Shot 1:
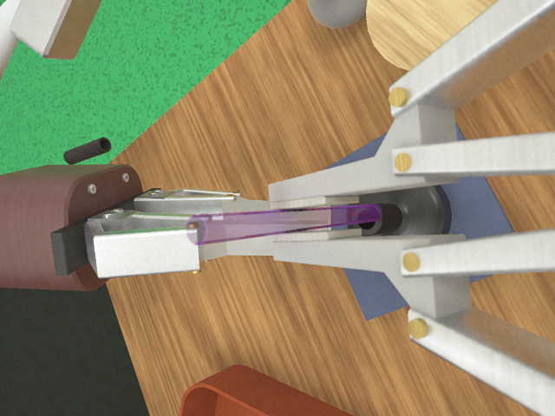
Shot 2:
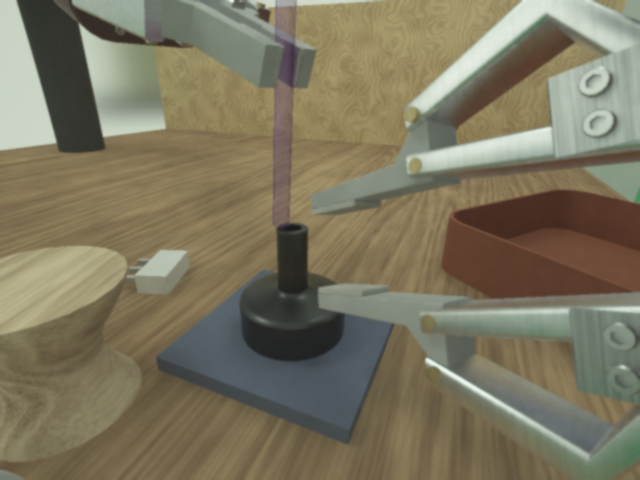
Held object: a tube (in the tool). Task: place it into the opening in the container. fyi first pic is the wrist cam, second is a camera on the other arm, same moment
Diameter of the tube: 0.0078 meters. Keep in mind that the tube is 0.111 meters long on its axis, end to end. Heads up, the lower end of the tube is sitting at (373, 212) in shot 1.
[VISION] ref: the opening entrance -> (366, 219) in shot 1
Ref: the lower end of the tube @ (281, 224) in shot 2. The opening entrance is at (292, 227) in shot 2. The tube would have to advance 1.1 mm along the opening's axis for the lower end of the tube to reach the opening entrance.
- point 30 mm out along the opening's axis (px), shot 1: (338, 223)
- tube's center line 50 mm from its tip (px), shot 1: (317, 218)
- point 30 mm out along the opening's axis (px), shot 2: (291, 162)
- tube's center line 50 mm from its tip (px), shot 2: (283, 109)
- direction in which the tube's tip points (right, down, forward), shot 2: [-0.07, 0.90, 0.43]
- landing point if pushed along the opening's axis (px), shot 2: (281, 226)
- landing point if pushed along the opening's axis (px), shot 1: (374, 212)
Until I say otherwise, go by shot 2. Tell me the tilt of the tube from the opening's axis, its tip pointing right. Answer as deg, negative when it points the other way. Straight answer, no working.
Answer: -2
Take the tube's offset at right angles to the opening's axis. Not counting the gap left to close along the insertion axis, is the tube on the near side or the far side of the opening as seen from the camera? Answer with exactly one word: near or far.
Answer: far
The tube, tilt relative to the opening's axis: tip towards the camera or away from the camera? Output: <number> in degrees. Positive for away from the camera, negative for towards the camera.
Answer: 2
